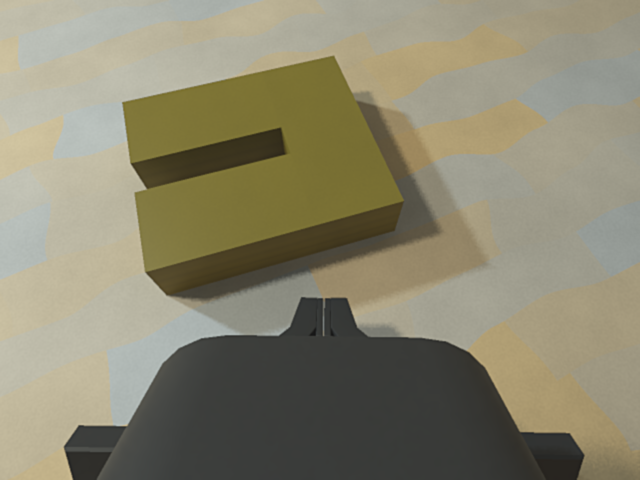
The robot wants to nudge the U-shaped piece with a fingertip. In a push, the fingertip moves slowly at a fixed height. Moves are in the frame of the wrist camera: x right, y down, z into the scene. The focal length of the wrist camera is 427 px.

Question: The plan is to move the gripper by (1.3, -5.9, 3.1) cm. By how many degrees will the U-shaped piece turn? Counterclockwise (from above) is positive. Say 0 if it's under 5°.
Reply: 34

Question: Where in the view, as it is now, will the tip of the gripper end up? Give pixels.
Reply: (359, 139)
